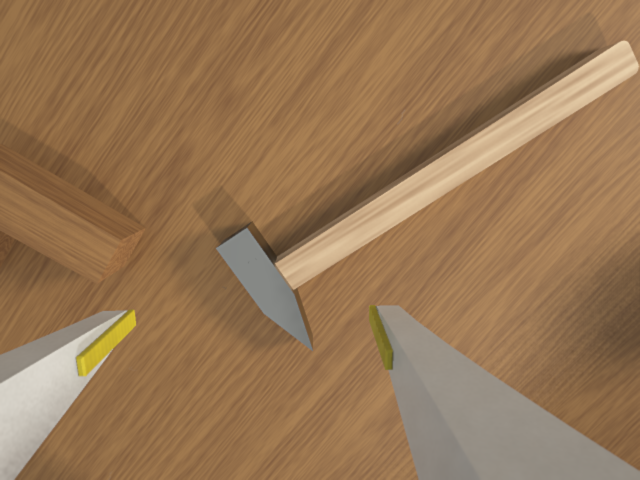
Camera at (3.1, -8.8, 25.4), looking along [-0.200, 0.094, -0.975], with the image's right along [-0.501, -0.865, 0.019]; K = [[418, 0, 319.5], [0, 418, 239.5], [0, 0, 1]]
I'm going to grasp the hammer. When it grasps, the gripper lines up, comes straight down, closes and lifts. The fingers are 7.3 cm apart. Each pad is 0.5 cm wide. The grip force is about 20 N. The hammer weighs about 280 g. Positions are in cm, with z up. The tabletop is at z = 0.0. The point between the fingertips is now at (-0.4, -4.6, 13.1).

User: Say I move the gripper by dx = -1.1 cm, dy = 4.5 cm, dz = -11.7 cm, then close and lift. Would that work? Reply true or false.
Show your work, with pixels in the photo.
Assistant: Open fingertips: (165, 290) and (286, 288)
Their height above the table: 1.4 cm
Way in: a finger hits the hammer at (286, 288).
Answer: false

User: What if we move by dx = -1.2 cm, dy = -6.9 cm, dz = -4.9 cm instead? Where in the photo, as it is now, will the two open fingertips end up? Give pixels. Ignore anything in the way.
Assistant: (337, 214) and (510, 211)

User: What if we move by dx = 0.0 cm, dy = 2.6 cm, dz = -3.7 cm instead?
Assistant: (120, 311) and (300, 307)

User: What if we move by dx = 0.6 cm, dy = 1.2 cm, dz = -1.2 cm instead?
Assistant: (110, 306) and (324, 302)

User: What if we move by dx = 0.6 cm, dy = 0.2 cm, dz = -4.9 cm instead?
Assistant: (172, 262) and (344, 259)

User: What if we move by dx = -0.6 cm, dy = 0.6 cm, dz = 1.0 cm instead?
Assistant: (116, 358) and (364, 353)
